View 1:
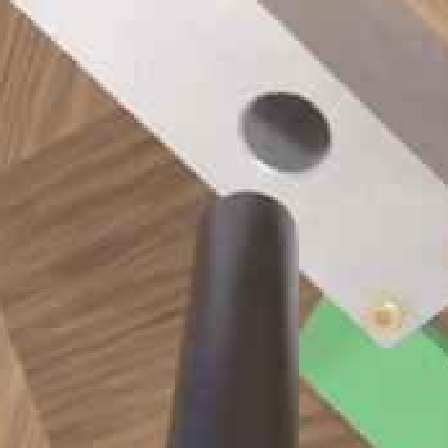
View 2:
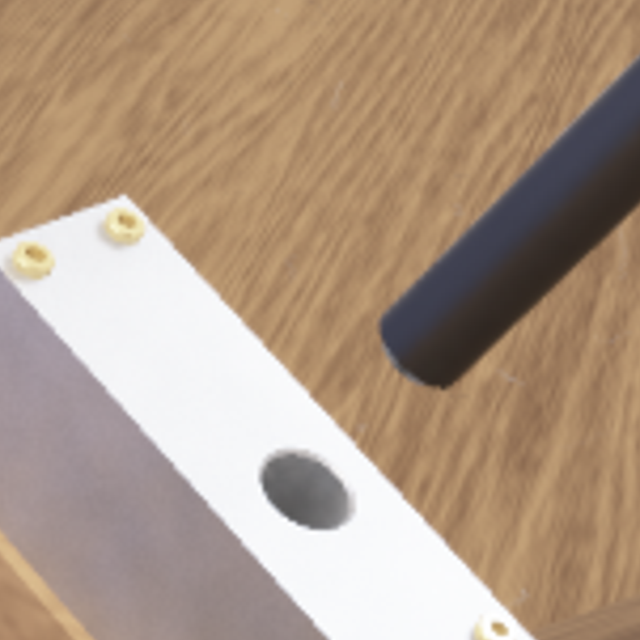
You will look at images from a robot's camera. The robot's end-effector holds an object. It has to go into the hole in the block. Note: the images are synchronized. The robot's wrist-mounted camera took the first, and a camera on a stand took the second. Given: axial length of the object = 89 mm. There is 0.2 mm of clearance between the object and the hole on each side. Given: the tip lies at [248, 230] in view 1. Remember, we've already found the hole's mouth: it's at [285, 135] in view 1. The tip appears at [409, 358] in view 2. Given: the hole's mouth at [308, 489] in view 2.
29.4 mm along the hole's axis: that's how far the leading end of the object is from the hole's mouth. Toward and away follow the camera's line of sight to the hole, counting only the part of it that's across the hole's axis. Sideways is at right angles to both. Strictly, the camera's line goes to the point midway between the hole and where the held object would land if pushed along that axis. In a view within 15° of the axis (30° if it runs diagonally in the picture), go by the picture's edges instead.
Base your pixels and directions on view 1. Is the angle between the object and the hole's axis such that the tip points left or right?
Left
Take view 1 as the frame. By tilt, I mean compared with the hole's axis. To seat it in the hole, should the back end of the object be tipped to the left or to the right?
left
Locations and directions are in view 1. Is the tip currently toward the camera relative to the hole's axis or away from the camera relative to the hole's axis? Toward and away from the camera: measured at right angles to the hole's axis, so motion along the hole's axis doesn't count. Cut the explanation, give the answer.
Toward
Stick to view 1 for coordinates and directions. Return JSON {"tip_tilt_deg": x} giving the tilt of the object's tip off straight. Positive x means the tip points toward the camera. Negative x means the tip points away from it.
{"tip_tilt_deg": -12}
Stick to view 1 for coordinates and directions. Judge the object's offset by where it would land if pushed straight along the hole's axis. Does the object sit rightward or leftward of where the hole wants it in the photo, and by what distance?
Rightward, 2.1 mm
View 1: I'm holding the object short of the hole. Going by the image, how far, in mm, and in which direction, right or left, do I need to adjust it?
2.1 mm, left
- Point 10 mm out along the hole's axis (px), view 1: [267, 165]
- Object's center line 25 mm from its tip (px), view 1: [241, 318]
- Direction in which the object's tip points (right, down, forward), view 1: [0.01, -0.43, 0.90]
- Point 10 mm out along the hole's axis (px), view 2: [335, 445]
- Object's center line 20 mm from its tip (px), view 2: [503, 265]
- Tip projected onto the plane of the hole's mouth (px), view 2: [324, 491]
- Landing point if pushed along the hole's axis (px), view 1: [301, 134]
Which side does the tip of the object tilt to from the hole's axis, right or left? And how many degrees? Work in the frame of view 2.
11 degrees left
